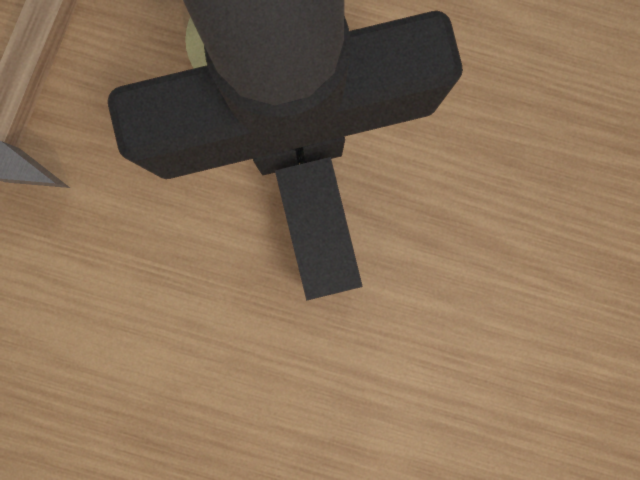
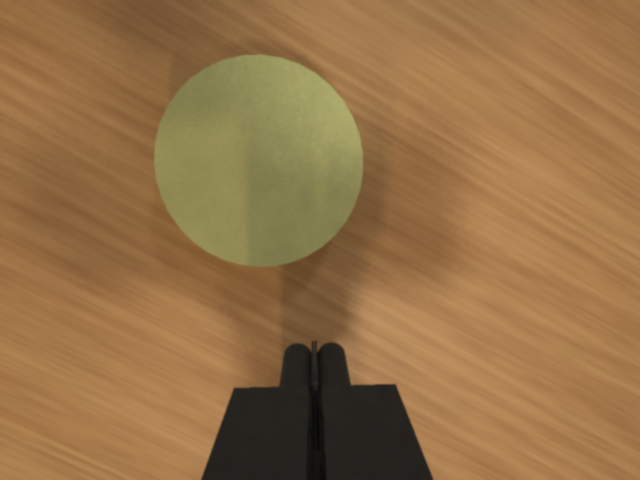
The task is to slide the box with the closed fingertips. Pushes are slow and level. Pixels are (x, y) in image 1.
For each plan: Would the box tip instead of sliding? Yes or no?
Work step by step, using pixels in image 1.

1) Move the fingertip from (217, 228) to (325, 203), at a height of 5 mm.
Center of mass: (318, 232)
The push is 5 mm up, and the edge of the base is 17 mm past the center of mass.
Tipping takes table friction over about 3.4, and most tables have less.
Answer: No
